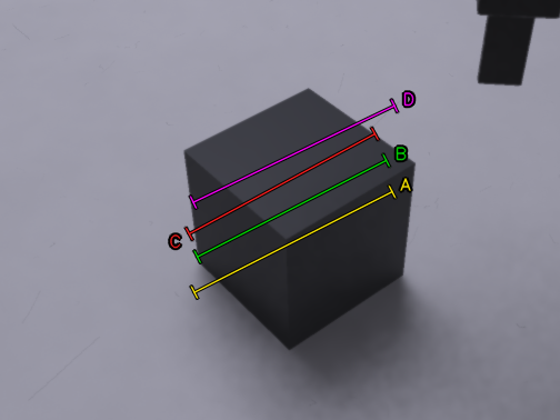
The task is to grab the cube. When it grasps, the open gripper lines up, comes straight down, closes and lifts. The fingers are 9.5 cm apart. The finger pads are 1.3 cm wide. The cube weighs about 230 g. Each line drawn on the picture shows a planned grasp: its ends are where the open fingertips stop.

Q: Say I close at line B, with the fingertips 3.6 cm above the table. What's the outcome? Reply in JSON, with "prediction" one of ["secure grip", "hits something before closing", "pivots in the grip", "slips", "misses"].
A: {"prediction": "secure grip"}
